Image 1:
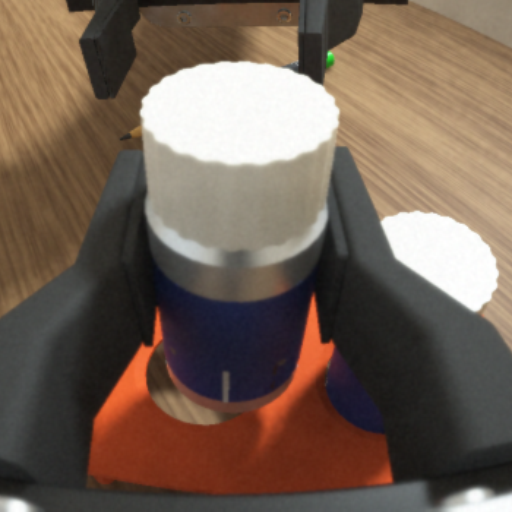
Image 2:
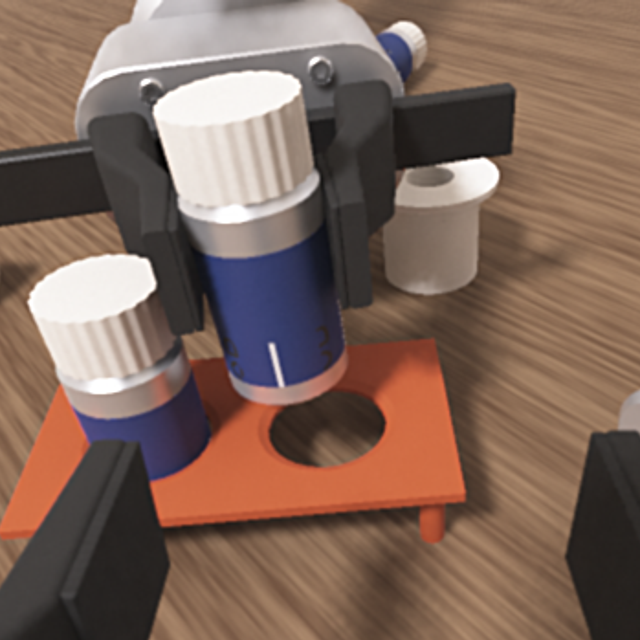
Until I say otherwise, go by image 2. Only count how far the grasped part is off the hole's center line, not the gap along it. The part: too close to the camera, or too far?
Too far
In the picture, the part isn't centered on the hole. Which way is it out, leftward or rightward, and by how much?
Leftward, 5.6 mm
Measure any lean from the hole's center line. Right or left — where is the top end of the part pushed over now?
It is pushed over to the left.
